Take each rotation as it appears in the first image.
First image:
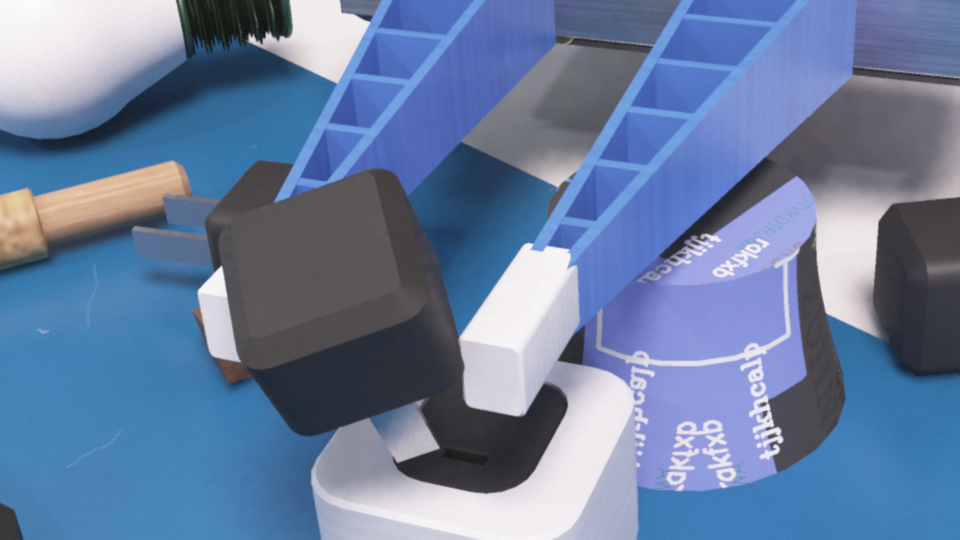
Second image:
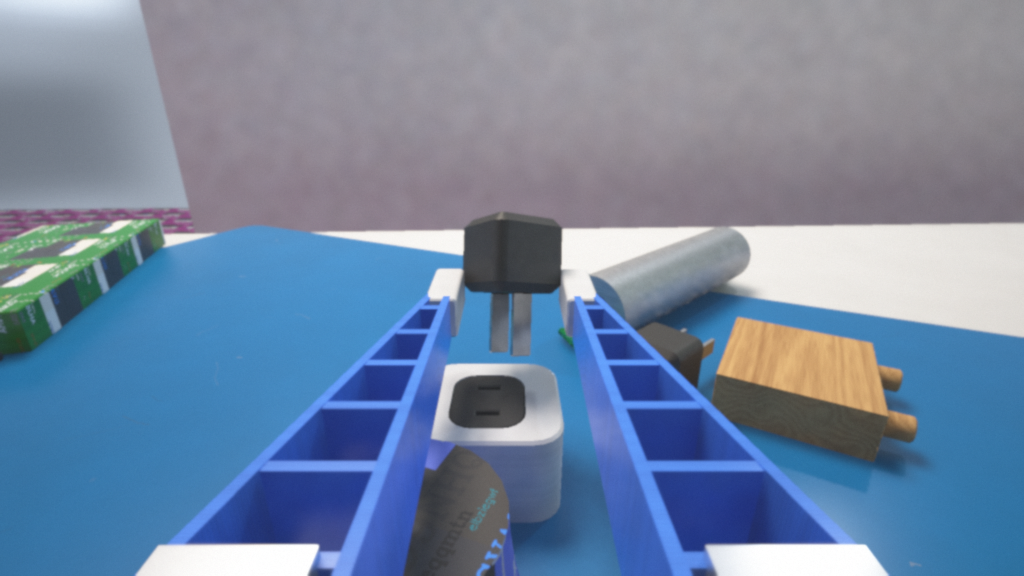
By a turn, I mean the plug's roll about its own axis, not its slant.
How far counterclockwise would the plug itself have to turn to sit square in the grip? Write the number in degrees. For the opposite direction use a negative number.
-32
